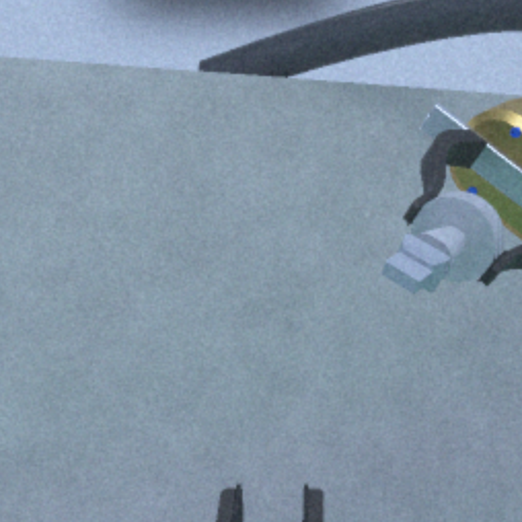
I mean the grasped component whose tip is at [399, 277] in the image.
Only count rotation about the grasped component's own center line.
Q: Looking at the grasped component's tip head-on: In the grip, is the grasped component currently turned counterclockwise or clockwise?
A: Counterclockwise
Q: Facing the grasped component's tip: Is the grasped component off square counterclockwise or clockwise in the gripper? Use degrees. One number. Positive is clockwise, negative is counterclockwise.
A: -11
